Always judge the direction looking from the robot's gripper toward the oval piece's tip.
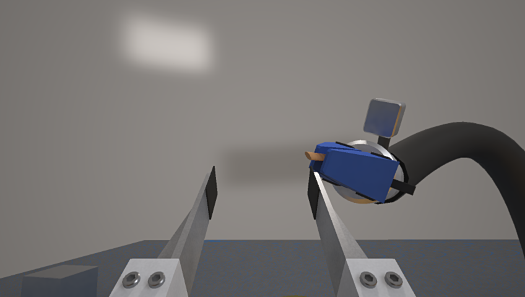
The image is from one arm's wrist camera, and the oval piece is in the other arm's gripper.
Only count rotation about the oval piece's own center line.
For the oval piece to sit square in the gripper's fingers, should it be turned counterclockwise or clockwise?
clockwise

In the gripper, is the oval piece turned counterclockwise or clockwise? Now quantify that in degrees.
counterclockwise, 32°
